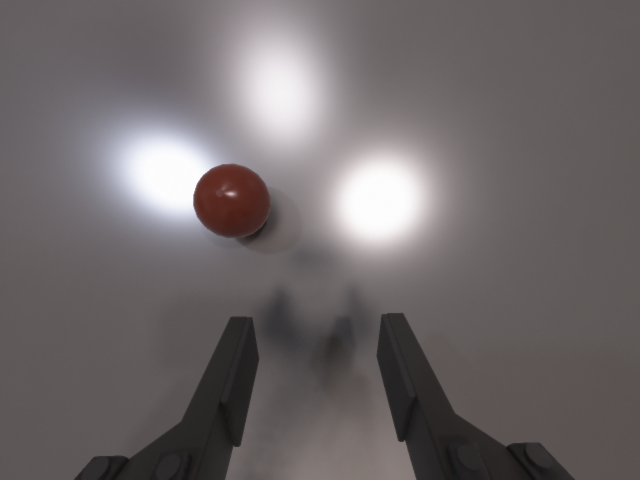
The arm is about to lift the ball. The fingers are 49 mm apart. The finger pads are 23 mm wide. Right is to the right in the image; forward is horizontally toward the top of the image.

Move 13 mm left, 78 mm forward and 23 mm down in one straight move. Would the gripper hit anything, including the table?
Yes
